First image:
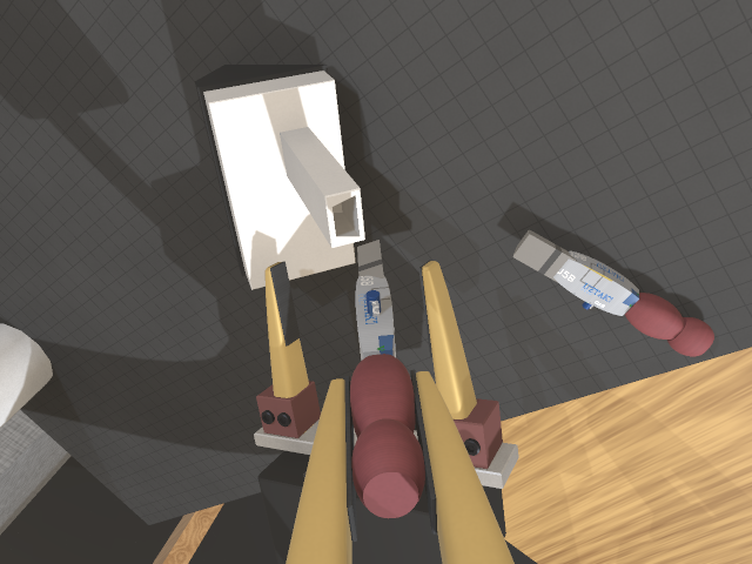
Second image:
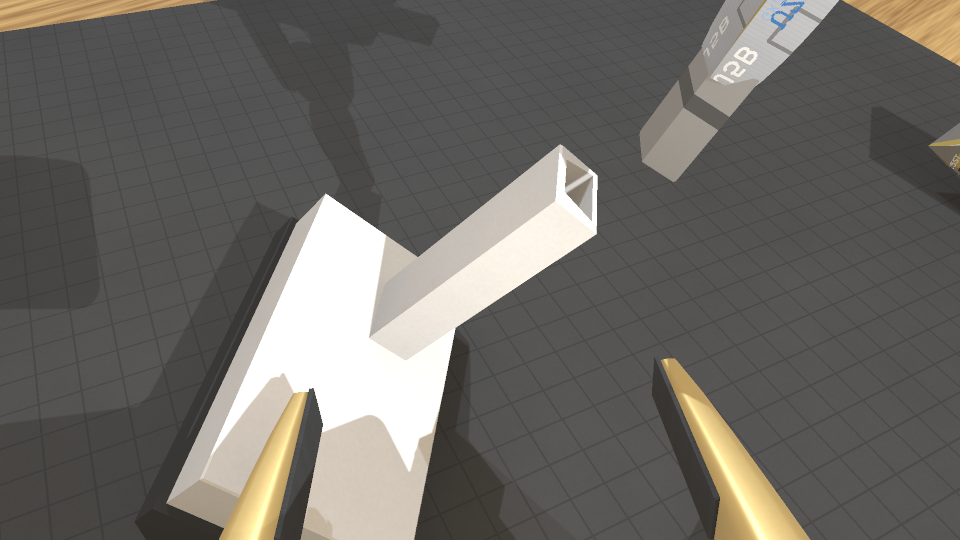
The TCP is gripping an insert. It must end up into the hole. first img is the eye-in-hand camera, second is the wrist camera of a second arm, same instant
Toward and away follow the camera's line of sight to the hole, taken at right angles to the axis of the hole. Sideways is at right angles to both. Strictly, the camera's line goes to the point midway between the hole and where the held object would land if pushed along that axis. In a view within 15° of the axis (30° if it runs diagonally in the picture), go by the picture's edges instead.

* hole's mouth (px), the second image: (579, 186)
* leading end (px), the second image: (655, 154)
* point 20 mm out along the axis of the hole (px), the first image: (369, 251)
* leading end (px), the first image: (369, 259)
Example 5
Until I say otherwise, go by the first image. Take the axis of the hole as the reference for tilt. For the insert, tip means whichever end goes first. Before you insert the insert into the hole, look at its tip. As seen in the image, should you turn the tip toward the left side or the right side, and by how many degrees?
The left side, 14 degrees
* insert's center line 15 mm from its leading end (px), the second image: (713, 81)
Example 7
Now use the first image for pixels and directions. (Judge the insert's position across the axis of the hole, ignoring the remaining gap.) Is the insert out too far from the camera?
Yes
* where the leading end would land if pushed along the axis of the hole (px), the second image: (582, 206)
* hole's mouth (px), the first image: (346, 219)
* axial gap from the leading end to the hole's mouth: 16 mm
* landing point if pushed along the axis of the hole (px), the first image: (350, 232)
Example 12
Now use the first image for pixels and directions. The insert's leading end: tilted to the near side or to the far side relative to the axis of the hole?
far side
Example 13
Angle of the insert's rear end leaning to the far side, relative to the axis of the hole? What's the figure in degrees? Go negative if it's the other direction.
-10
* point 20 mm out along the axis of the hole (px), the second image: (668, 121)
